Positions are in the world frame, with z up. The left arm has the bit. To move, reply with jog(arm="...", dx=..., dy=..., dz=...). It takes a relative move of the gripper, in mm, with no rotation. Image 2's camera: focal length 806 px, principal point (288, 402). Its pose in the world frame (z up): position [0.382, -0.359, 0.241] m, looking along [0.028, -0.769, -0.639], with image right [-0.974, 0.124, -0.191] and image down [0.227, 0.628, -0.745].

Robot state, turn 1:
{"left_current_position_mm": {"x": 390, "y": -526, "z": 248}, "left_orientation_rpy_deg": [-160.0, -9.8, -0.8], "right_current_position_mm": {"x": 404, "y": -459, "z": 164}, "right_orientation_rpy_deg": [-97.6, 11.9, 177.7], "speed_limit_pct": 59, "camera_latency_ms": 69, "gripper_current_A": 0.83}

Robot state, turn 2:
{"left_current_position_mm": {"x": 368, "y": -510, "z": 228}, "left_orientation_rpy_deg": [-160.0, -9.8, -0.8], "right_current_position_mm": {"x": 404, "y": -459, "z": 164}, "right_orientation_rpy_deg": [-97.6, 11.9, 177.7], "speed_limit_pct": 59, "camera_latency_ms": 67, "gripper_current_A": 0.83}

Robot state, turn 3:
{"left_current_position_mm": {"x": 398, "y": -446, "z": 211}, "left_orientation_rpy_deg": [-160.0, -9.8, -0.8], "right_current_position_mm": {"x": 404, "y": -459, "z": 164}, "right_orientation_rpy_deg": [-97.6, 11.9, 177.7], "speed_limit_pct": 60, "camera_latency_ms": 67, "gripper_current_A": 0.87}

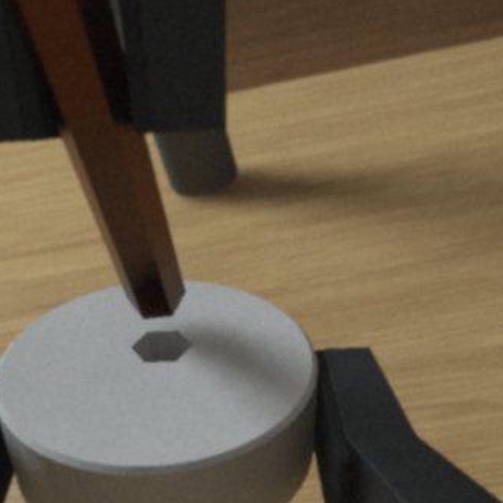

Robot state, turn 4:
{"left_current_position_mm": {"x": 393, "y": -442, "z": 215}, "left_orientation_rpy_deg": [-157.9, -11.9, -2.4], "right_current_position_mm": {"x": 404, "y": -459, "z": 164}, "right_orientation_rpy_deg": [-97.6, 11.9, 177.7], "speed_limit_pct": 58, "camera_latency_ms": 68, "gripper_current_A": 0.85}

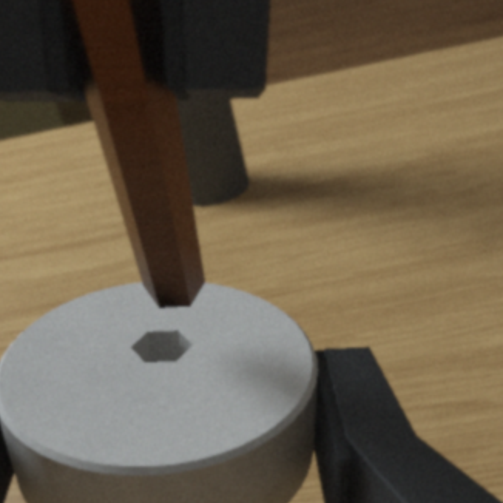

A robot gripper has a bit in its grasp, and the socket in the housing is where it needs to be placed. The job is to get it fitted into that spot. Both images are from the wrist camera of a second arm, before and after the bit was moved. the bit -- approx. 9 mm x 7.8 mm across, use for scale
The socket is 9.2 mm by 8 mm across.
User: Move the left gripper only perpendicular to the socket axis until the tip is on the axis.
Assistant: jog(arm="left", dx=3, dy=3, dz=1)
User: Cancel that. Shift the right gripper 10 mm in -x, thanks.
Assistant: jog(arm="right", dx=-10, dy=0, dz=0)
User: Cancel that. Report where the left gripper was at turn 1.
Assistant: {"x": 390, "y": -526, "z": 248}
